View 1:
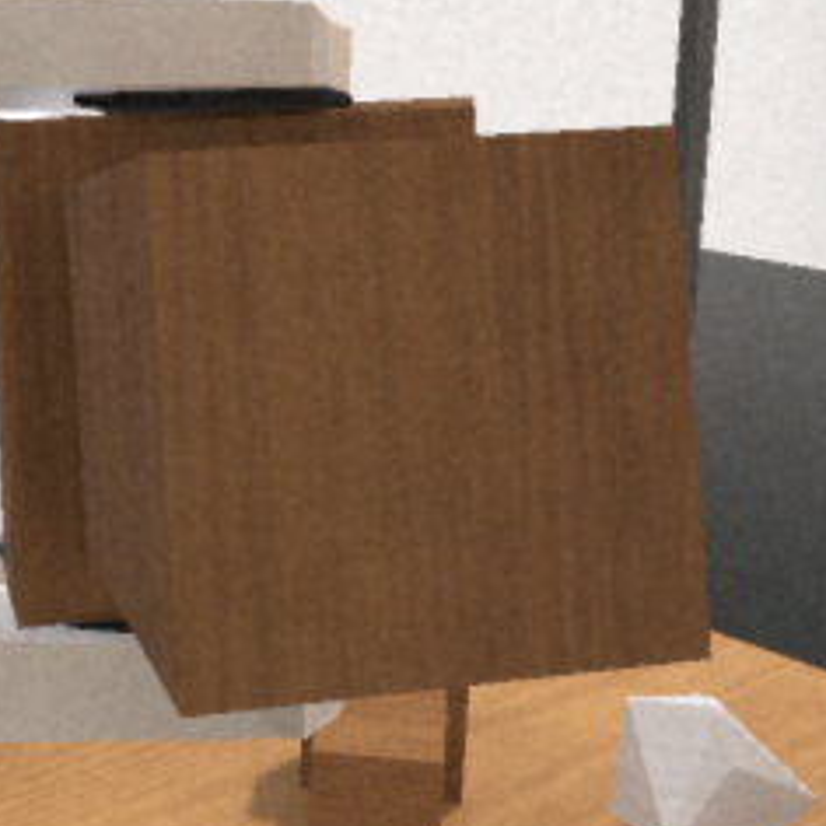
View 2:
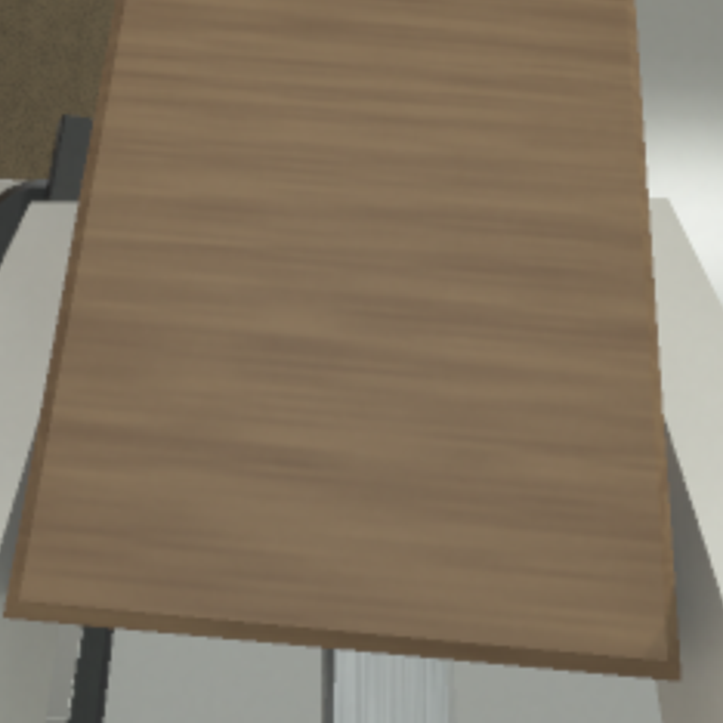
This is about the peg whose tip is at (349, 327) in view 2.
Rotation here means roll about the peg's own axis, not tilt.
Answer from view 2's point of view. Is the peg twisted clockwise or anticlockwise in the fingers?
Clockwise

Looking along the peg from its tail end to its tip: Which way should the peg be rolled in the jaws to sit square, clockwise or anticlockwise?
Anticlockwise

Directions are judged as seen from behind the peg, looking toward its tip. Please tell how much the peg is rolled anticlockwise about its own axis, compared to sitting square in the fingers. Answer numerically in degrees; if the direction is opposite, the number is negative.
-4

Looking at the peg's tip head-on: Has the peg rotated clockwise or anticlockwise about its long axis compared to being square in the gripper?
Anticlockwise
